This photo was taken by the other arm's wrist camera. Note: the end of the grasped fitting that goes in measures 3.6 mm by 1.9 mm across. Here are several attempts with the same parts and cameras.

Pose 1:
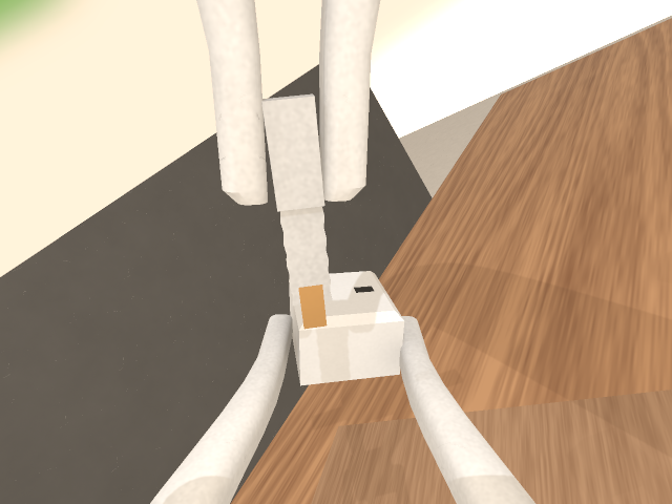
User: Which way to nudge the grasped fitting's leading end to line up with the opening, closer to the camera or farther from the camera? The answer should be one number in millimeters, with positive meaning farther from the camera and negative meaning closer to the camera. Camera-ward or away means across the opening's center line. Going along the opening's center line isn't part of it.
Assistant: 32.7
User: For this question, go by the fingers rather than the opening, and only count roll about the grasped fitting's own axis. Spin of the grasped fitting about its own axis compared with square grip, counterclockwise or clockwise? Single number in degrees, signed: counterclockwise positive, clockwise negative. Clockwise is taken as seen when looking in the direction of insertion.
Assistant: -3
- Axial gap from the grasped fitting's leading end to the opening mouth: 10.7 mm

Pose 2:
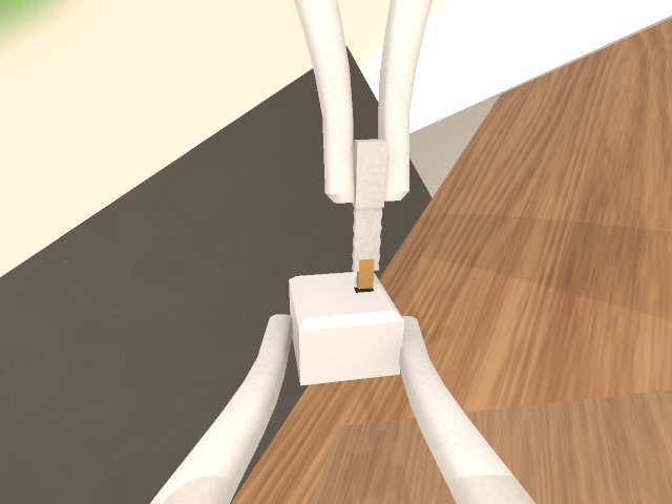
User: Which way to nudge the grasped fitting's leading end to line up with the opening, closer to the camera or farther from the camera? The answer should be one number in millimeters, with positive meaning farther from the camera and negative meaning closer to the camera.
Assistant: -0.2
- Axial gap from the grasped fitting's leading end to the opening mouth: 0.6 mm

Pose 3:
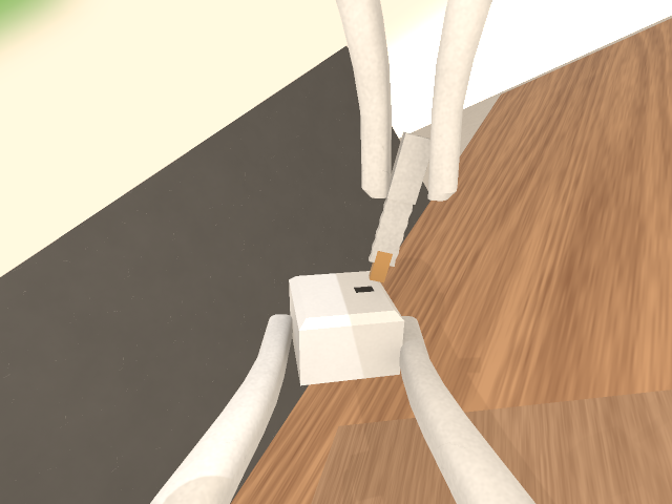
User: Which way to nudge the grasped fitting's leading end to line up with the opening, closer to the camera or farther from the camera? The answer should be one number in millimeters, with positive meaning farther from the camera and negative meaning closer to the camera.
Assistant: -1.1
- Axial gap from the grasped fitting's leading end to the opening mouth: 2.2 mm
